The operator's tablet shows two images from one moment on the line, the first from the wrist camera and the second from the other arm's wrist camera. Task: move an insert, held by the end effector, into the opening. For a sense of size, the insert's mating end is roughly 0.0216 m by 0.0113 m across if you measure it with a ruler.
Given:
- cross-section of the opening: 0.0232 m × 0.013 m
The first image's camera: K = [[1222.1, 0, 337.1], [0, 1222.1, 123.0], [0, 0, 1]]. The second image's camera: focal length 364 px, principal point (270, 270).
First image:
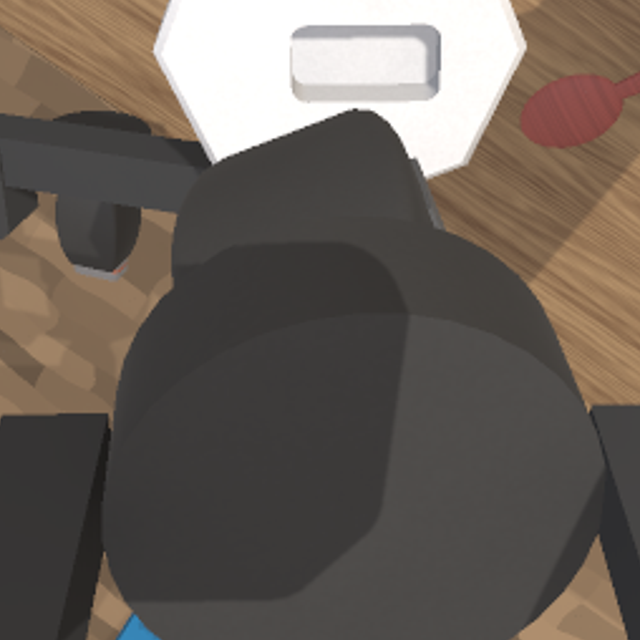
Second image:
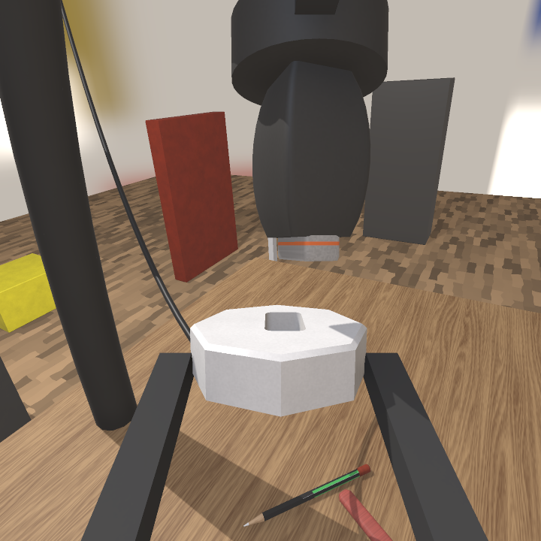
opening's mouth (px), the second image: (284, 320)
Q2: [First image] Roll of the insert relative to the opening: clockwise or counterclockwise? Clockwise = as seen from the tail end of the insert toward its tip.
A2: counterclockwise
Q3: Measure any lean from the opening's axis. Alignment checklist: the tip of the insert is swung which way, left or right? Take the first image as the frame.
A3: left
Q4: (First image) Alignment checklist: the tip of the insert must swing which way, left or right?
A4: right
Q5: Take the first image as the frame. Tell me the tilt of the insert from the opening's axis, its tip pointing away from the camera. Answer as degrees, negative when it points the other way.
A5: 0
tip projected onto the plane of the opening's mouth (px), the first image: (309, 102)
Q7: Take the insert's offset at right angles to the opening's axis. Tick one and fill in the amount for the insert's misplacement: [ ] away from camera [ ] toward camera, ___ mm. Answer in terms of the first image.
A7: Away from camera, 6 mm
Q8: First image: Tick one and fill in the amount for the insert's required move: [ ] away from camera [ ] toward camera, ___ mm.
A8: Toward camera, 6 mm
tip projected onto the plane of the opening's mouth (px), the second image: (305, 328)
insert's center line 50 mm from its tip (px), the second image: (307, 91)
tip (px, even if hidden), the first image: (309, 167)
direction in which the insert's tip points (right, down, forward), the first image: [-0.08, -0.43, 0.90]
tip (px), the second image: (306, 259)
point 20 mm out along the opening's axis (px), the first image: (371, 120)
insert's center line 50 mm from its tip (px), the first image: (339, 389)
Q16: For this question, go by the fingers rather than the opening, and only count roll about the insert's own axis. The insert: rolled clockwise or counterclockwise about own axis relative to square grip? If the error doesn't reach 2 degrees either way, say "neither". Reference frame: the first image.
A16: counterclockwise
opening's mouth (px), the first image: (365, 64)
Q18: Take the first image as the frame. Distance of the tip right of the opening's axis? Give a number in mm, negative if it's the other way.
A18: -9
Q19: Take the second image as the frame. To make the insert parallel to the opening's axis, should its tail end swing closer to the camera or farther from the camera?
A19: closer
